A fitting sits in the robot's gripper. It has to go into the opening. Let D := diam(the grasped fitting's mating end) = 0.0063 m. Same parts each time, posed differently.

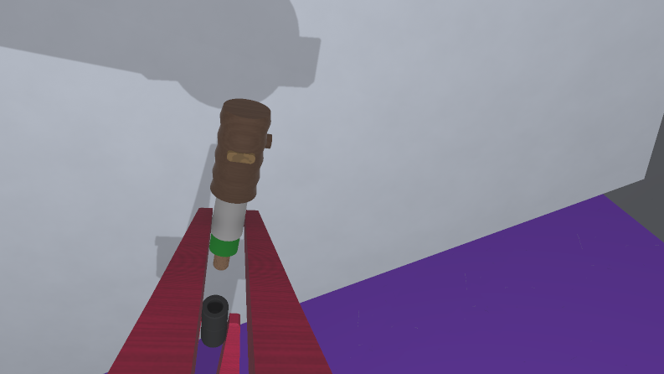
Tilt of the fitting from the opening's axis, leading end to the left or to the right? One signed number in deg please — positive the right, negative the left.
-4.5
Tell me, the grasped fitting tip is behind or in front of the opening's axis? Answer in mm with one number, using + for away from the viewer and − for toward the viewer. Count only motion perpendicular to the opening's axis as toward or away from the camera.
1.0
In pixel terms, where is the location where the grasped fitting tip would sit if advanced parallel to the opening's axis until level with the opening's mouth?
[218, 303]
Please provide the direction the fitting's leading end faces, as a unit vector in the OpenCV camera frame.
[-0.17, 0.86, 0.47]

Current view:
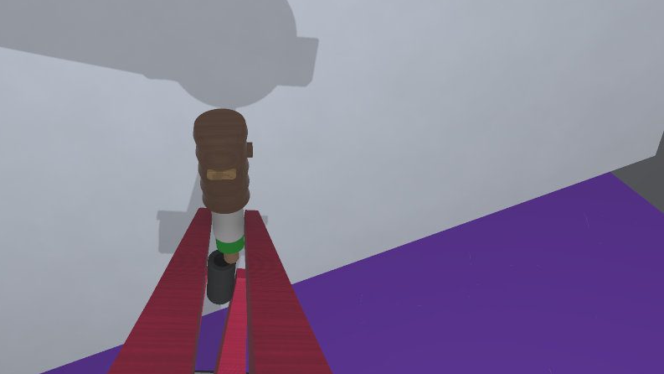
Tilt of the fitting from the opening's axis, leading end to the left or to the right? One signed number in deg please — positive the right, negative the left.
5.9
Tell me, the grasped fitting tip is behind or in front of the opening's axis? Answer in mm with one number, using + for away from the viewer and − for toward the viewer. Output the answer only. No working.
0.1
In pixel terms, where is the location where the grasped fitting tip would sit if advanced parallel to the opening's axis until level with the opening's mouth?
[231, 260]
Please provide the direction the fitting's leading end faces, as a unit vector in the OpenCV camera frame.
[0.00, 0.76, 0.65]

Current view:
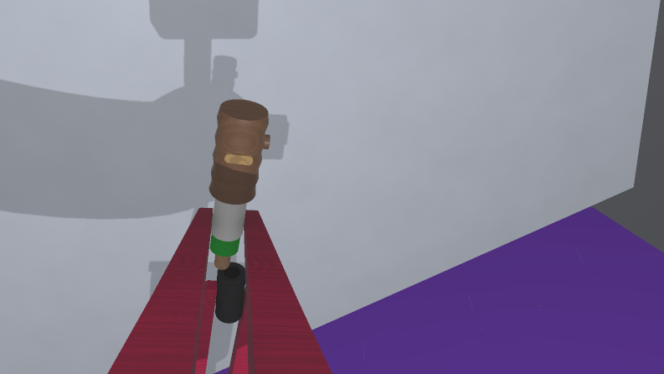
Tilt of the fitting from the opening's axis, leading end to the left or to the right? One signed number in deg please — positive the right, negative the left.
-3.7
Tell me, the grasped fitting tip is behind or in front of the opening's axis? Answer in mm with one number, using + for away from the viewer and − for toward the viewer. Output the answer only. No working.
0.5
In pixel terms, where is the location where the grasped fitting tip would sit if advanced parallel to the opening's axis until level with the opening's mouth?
[221, 270]
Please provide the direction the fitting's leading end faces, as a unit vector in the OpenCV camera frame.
[-0.15, 0.86, 0.49]

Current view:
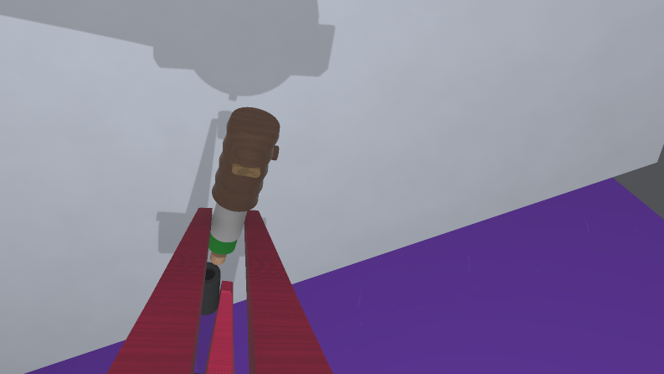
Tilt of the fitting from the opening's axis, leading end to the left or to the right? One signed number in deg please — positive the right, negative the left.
-8.0
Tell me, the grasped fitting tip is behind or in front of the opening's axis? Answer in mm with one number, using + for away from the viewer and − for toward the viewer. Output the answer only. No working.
-1.6
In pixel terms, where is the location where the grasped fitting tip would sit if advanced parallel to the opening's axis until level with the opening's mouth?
[216, 276]
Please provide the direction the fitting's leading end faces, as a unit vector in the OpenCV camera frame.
[-0.24, 0.78, 0.58]
